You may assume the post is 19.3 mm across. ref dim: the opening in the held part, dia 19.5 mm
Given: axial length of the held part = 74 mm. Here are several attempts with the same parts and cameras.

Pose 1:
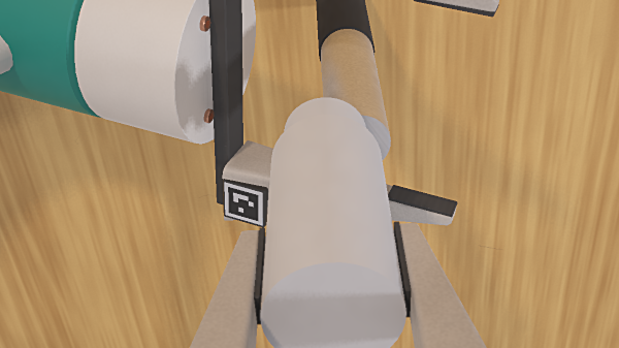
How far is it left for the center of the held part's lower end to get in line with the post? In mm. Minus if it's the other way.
-9.3

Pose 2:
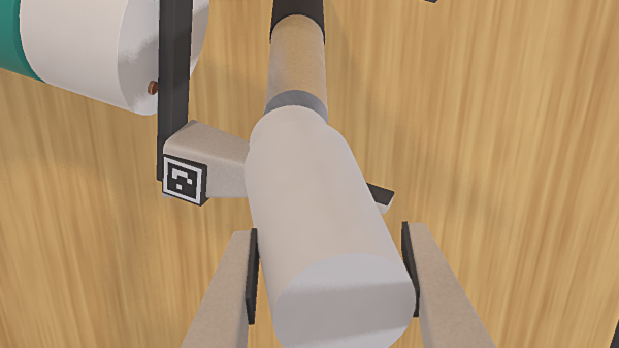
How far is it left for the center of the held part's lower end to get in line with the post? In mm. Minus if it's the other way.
-1.4

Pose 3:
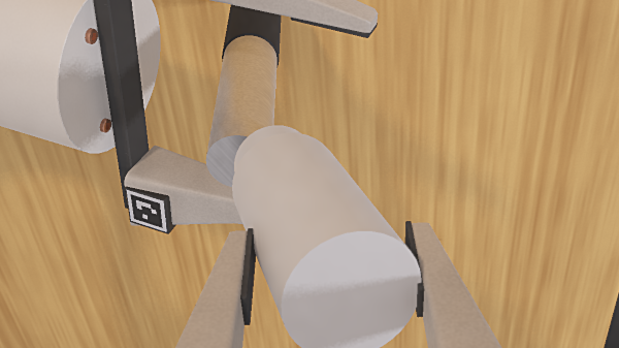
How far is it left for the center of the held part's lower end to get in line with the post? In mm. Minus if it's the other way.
10.3

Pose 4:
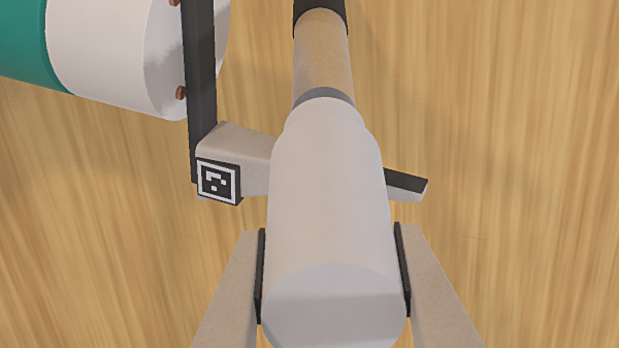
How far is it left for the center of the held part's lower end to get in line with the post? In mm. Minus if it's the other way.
0.0

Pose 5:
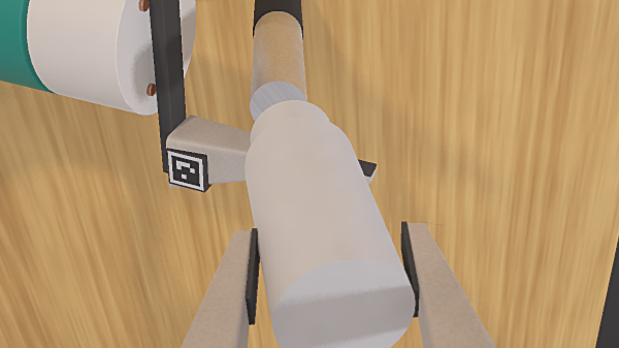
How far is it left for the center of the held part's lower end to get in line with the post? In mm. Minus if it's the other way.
3.7

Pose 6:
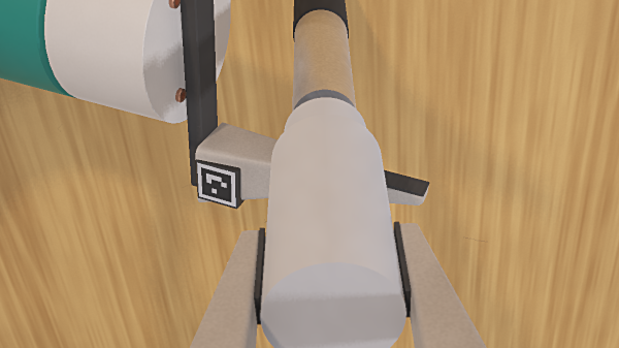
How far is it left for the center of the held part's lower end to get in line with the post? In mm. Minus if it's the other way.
0.0

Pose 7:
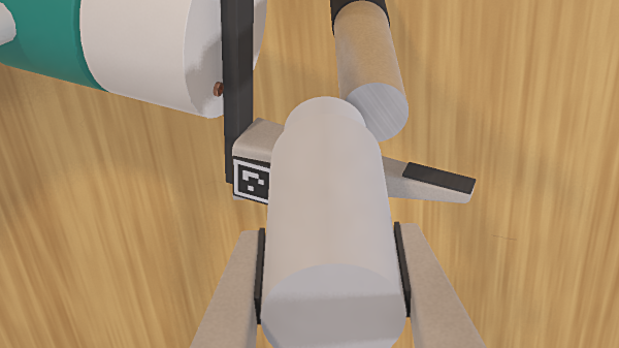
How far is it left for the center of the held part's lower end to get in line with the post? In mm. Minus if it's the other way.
-14.6

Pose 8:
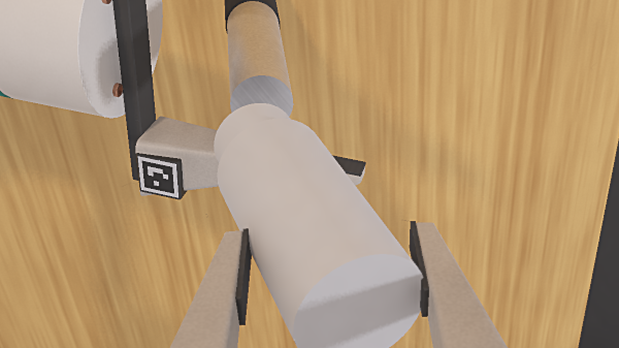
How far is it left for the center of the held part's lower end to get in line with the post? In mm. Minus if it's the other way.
-3.2
